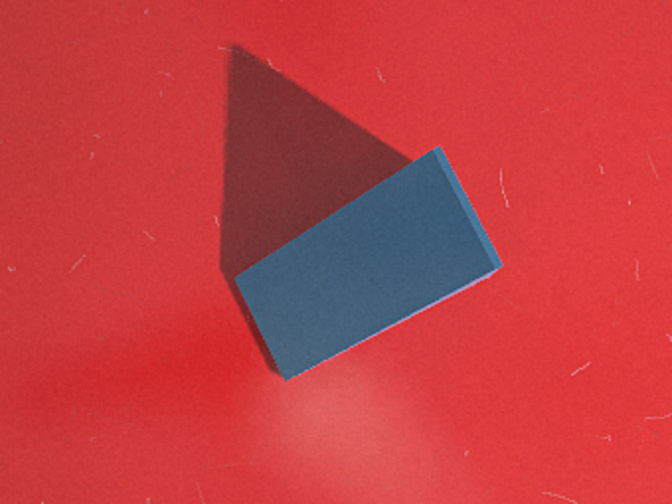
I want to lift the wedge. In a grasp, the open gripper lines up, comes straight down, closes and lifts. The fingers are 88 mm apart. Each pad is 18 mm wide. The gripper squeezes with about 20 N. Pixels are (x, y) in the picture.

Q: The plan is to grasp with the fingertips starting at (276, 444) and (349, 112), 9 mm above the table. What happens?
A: It slips out of the fingers as they lift.
